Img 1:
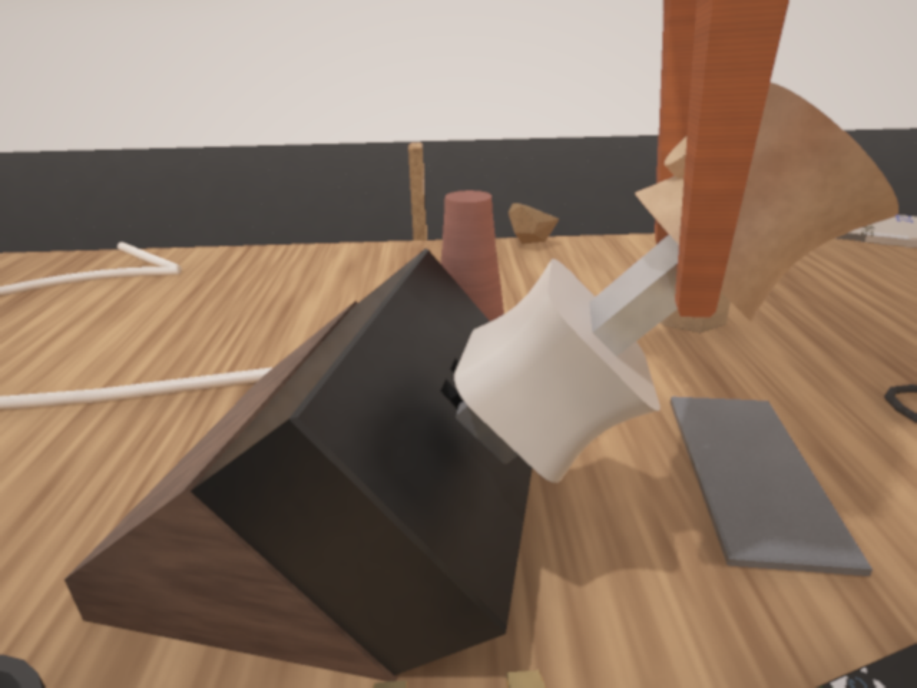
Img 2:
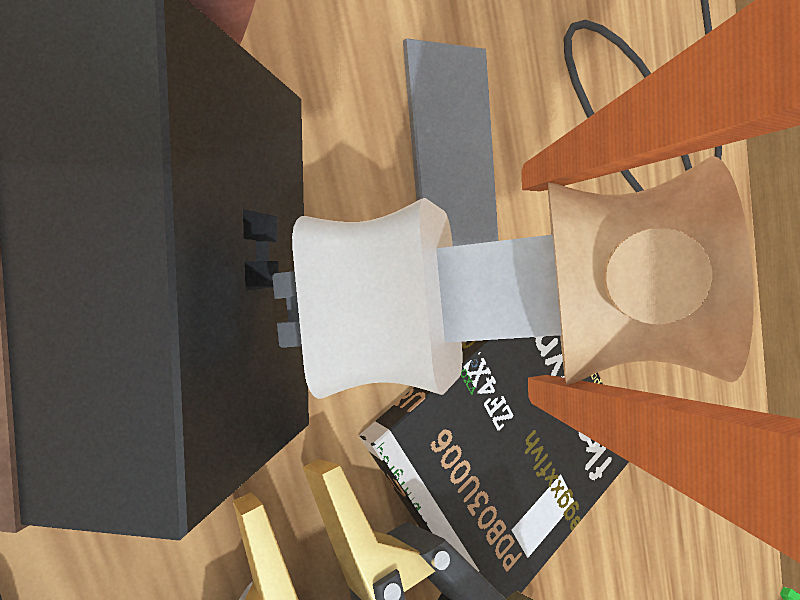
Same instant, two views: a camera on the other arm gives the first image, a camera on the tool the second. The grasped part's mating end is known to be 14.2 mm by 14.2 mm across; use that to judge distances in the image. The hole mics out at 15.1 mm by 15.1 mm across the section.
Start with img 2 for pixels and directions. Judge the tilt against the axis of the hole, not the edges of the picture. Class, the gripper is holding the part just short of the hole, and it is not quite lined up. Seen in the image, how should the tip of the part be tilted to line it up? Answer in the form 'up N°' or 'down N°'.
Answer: up 5.5°
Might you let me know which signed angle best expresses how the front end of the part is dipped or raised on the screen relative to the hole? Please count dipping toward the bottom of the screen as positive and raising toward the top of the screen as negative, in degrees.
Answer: +5.5°
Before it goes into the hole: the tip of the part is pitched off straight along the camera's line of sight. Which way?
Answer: Away from the lens
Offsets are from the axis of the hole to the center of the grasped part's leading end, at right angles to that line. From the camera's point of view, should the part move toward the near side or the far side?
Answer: Toward the near side.
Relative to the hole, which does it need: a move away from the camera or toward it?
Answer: toward
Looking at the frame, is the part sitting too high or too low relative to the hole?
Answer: Too low
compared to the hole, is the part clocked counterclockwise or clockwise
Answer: clockwise
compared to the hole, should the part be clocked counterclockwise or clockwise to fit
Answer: counterclockwise
